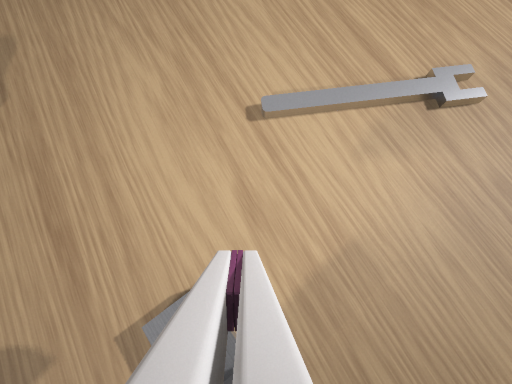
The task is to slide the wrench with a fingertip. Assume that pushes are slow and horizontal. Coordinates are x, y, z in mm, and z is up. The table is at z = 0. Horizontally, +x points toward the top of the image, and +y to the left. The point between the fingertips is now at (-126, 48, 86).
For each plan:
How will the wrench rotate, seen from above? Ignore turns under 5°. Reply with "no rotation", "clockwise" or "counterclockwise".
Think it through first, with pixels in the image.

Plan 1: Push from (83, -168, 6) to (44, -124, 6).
Center of mass: (380, 94)
Path: (468, 51) to (432, 83)
Looking along the push, its line passes 24 mm left of the center of mass.
Pushing on the left turns it clockwise.
Answer: clockwise
